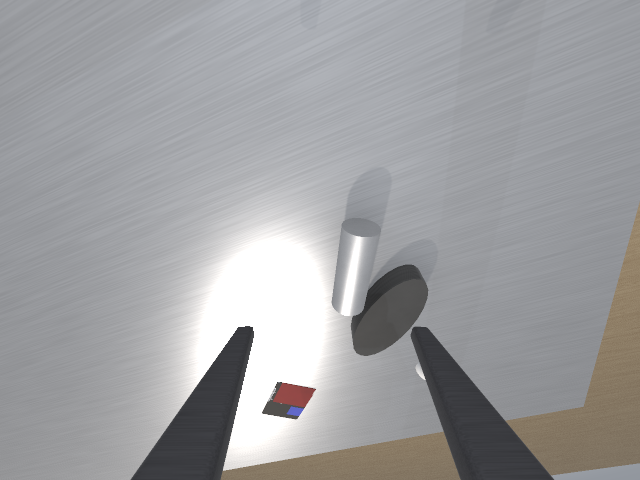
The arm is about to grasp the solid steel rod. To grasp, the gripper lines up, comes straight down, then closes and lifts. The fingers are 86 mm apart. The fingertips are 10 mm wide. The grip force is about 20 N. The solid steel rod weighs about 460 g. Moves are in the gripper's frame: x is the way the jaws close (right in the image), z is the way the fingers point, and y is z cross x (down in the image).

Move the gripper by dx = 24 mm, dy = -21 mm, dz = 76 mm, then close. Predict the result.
It slips out of the fingers as they lift.
